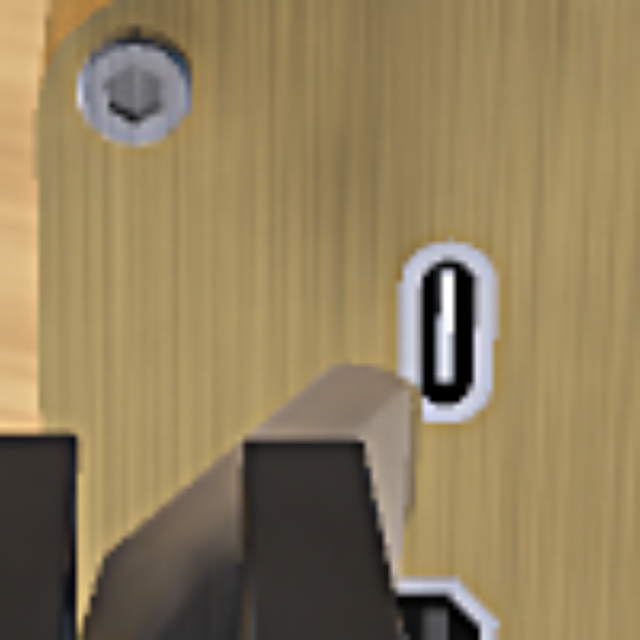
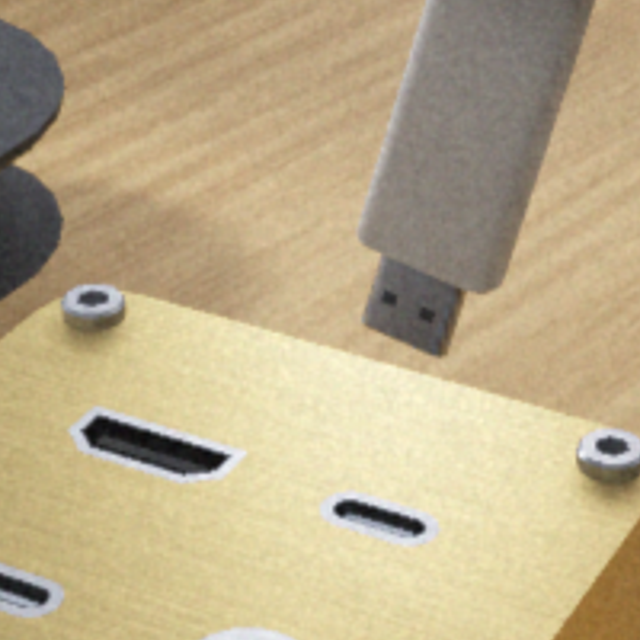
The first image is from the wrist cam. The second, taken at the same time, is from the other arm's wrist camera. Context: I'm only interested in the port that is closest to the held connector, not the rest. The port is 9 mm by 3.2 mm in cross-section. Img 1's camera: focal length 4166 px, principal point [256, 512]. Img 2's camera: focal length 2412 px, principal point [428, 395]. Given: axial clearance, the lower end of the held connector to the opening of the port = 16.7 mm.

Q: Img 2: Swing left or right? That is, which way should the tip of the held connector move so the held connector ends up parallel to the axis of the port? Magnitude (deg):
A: right, 16 degrees
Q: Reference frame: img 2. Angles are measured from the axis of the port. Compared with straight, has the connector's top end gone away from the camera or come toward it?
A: Away
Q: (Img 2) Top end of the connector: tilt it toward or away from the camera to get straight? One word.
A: toward
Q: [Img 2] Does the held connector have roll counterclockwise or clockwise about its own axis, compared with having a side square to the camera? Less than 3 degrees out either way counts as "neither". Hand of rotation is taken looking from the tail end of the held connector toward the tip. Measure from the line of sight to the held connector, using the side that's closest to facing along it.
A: clockwise
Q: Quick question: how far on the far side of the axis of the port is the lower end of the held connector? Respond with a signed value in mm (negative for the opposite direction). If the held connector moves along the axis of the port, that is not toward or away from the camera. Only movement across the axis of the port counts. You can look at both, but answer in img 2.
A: 3.1
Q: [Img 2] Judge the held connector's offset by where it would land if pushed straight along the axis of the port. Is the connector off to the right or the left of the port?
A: It's off to the right.
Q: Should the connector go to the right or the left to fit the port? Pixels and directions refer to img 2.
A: It should go to the left.
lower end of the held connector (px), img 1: [396, 451]
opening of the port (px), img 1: [447, 333]
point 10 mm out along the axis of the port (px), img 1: [456, 405]
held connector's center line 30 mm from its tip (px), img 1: [221, 617]
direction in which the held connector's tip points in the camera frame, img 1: [0.30, -0.27, 0.92]
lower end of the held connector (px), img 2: [403, 339]
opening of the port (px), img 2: [379, 518]
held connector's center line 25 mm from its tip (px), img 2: [490, 63]
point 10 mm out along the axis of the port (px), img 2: [380, 424]
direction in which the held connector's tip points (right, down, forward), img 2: [-0.29, 0.90, 0.33]
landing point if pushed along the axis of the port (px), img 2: [400, 498]
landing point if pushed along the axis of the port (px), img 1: [384, 328]
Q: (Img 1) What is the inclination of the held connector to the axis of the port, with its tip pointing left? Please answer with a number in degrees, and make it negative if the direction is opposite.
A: -17
